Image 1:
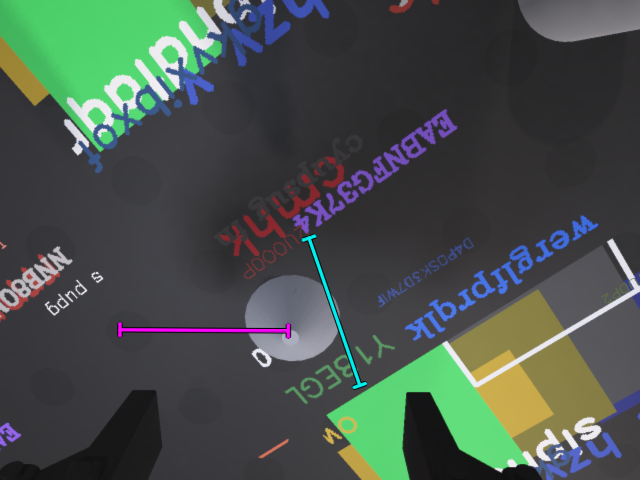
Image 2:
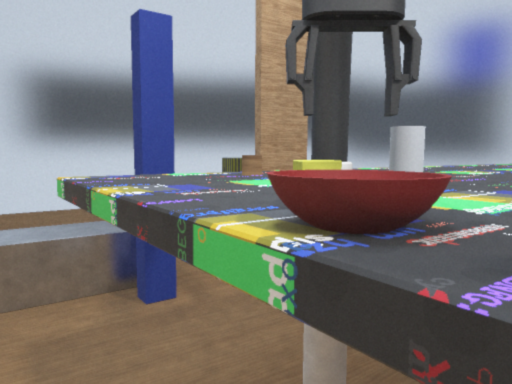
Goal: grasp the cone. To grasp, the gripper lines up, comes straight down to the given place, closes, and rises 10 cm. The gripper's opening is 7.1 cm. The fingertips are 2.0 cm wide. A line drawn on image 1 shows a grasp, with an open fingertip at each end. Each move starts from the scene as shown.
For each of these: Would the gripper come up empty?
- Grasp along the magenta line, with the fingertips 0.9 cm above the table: Yes
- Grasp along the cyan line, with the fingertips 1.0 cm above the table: Yes
